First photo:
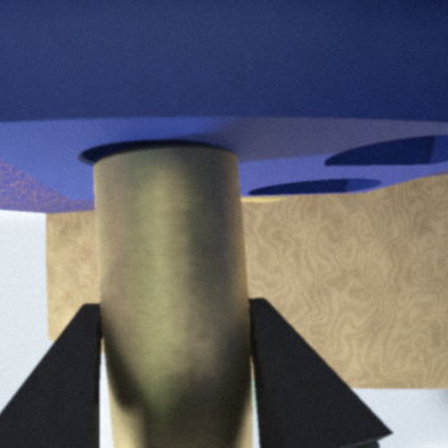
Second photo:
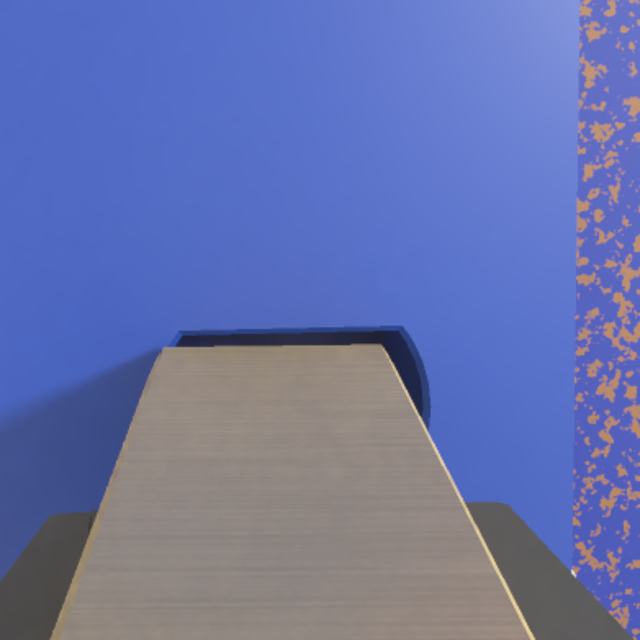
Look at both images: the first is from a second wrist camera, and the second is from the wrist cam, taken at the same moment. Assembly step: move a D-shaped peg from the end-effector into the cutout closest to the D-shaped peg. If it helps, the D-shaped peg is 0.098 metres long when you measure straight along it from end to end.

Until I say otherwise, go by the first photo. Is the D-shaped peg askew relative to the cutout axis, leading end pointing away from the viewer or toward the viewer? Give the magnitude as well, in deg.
away, 1 deg
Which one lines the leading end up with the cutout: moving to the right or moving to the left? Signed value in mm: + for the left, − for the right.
3.1
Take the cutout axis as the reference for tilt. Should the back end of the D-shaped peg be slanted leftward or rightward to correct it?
It should be slanted leftward.
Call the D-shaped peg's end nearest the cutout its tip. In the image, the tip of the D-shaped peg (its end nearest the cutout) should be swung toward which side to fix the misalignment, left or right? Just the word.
right
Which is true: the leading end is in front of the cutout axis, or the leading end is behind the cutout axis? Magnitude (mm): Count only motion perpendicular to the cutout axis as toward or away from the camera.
in front, 0.6 mm
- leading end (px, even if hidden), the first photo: (165, 161)
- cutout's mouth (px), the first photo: (154, 158)
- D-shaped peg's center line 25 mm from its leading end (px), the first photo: (171, 248)
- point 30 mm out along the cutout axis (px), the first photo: (156, 263)
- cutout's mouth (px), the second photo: (291, 410)
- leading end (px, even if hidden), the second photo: (273, 417)
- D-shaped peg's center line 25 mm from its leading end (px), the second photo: (276, 479)
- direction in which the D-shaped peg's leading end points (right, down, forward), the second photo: [0.01, -0.10, 0.99]
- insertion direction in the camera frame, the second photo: [-0.03, -0.09, 1.00]
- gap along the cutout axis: 1.0 mm
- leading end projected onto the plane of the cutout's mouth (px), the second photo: (272, 415)
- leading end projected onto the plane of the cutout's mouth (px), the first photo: (165, 157)
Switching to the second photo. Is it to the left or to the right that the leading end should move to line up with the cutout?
right
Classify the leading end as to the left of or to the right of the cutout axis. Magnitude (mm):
left, 3.1 mm
